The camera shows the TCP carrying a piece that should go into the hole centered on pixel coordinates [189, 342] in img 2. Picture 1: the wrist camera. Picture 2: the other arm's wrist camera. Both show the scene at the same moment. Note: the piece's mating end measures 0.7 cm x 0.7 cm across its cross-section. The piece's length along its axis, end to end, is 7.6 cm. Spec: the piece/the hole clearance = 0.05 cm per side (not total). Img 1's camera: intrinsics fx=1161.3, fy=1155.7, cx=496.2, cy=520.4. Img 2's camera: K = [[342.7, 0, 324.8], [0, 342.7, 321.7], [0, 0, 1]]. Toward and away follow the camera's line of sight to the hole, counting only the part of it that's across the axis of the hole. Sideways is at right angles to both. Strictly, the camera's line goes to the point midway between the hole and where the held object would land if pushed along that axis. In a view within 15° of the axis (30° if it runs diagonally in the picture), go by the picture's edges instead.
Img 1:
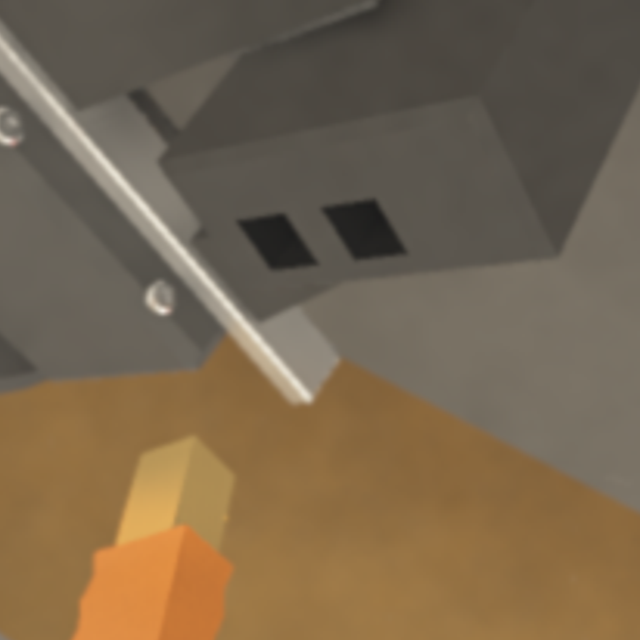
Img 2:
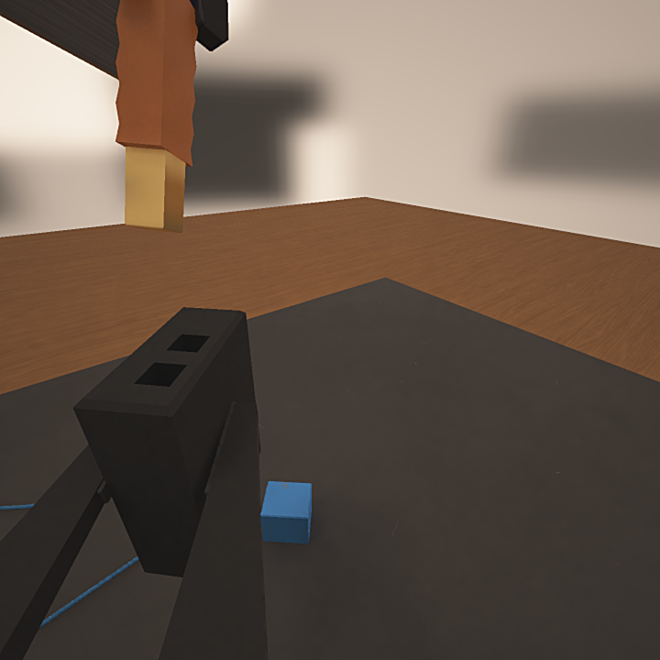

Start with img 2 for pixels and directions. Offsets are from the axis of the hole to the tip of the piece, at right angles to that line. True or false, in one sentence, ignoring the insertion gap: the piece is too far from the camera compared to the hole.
False, it is not too far from the camera.

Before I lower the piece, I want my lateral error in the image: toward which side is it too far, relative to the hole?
The left.

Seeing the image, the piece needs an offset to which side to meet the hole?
The right

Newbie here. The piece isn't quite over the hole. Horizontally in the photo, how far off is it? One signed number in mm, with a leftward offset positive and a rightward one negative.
+1.9 mm

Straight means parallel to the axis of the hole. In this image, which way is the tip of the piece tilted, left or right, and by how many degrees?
Left, 13 degrees

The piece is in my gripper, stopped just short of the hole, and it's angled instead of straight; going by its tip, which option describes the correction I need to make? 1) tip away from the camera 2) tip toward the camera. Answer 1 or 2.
1

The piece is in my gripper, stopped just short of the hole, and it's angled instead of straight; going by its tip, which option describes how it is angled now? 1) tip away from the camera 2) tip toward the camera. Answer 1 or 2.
2
